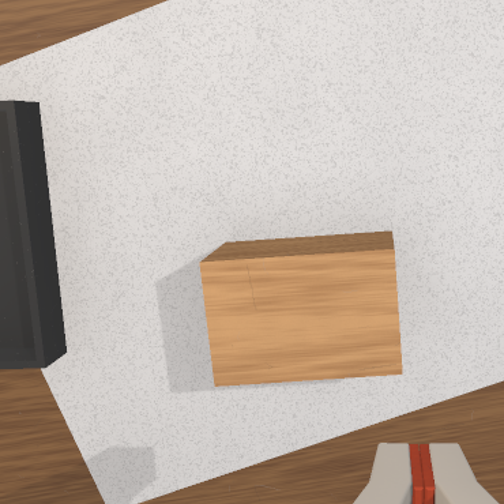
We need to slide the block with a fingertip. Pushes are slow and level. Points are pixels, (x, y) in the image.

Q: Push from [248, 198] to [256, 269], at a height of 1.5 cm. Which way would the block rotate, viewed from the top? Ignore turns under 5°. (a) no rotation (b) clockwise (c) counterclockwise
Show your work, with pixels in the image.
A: In the image, it goes mostly down.
The center of mass is at [308, 304]. Projected to the push's height, it's at [310, 298].
The push's line passes left of the center of mass.
Pushing down, left of the center of mass, turns it counterclockwise.
Answer: c
